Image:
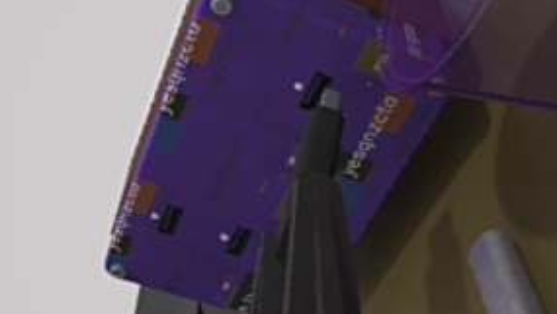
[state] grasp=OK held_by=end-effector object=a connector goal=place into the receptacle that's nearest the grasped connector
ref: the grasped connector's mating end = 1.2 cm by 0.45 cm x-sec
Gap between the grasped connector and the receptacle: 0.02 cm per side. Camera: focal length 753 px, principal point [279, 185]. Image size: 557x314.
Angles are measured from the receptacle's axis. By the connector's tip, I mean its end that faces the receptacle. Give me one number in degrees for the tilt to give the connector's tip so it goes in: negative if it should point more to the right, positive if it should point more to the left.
+8°
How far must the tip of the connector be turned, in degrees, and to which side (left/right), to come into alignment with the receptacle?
8 degrees, left
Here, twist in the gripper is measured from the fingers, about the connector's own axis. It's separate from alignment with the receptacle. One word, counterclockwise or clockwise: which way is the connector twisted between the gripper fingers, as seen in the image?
counterclockwise
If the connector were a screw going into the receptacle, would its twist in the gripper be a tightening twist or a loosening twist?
It would be a loosening twist of 8 degrees.
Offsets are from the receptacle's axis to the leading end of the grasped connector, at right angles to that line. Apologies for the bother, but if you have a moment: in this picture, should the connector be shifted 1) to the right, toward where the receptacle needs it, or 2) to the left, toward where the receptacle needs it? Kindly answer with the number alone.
2
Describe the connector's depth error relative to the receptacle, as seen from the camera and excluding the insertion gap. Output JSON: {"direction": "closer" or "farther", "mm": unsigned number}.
{"direction": "closer", "mm": 2}
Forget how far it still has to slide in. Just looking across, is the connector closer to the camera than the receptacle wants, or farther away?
closer
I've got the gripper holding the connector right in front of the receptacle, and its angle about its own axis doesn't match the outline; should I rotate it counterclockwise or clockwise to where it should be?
Rotate it 8° clockwise.
